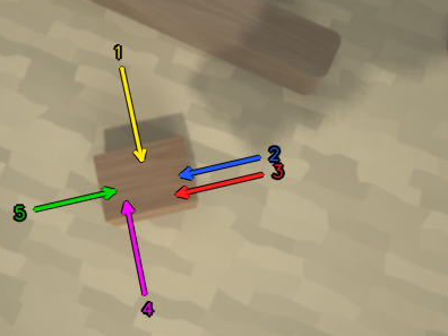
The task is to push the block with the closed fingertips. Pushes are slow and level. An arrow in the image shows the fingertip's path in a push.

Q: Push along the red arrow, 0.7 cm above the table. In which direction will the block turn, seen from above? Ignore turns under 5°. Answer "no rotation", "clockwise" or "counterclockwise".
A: clockwise
